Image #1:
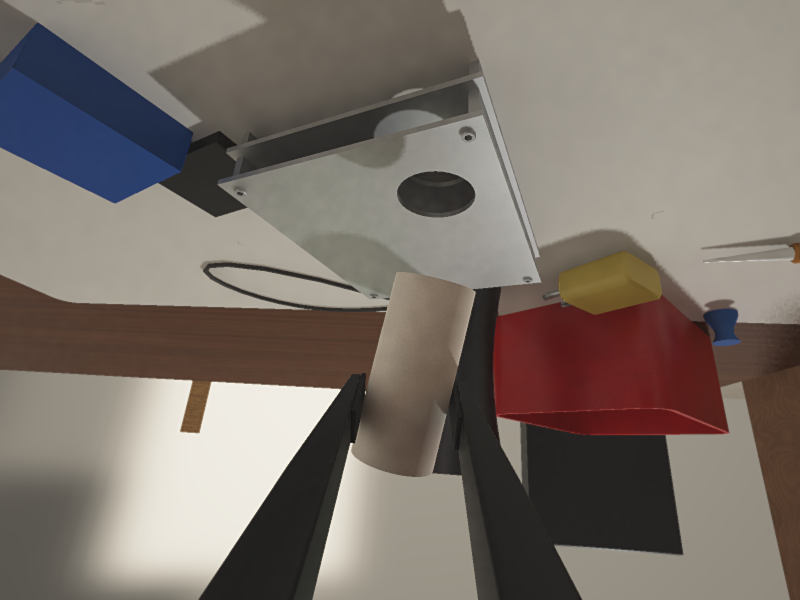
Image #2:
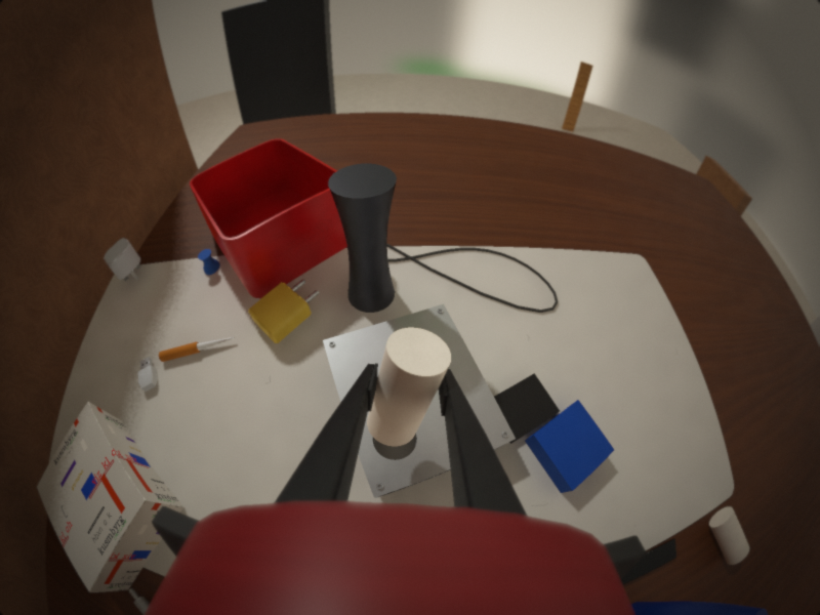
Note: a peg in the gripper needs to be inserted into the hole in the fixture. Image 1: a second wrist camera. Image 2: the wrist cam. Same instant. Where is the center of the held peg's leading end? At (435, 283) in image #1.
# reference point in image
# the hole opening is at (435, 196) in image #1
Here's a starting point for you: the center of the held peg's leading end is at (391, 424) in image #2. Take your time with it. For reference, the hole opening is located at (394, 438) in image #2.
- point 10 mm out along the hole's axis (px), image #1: (434, 221)
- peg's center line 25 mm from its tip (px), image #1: (416, 359)
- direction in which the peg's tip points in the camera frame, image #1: [0.24, -0.97, 0.08]
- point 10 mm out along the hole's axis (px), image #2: (394, 435)
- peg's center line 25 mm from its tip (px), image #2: (402, 396)
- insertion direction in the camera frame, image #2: [-0.04, 0.58, 0.81]
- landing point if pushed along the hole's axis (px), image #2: (392, 437)
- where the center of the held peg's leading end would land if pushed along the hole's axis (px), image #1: (439, 197)
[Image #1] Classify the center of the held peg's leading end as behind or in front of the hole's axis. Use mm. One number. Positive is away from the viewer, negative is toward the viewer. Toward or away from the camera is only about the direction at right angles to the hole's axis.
0.8
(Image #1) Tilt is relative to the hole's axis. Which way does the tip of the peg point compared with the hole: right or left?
Right
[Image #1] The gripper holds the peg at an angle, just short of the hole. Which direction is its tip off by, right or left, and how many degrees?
Right, 11 degrees
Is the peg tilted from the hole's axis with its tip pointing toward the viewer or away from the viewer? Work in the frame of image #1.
toward
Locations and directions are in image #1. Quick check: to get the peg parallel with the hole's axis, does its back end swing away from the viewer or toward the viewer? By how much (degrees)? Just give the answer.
toward, 16°
